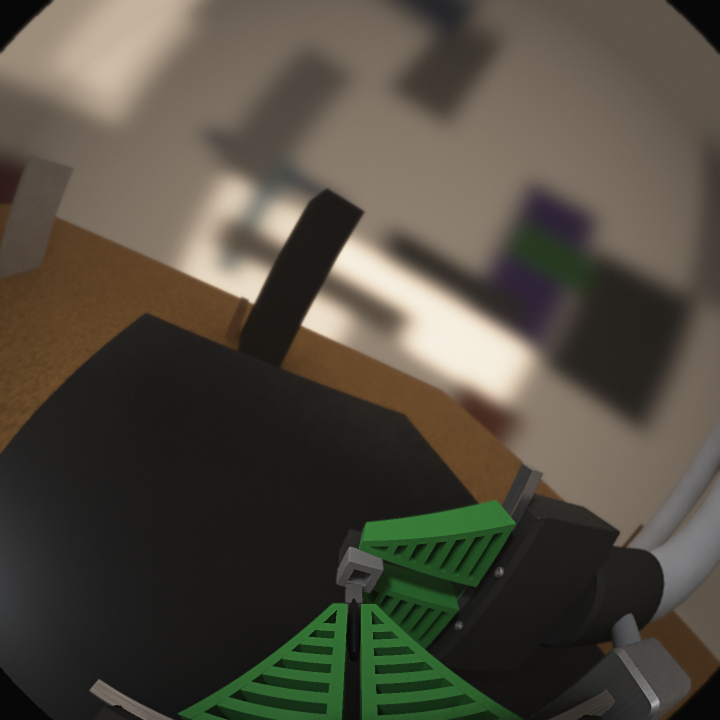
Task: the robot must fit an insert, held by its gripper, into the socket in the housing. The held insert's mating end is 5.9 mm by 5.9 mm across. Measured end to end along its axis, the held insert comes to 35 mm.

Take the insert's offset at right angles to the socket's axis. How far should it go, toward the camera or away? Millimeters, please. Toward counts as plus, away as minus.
+5 mm
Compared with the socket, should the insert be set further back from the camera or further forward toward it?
Further forward
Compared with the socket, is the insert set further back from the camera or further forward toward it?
Further back
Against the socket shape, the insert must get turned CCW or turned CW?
CW
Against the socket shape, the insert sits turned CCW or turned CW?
CCW
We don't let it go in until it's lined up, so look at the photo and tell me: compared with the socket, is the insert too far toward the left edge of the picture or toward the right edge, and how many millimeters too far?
Toward the left edge, 2 mm
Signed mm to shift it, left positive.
-2 mm
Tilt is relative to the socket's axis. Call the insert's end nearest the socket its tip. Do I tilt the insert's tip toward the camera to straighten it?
Yes.
